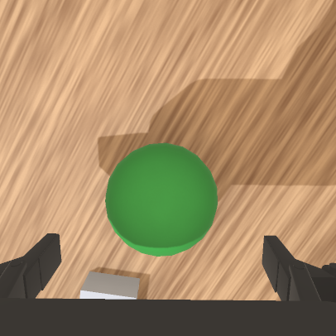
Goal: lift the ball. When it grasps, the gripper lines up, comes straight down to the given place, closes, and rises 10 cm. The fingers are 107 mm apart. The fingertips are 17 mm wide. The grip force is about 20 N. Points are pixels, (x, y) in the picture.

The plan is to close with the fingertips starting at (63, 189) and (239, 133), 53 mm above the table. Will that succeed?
No
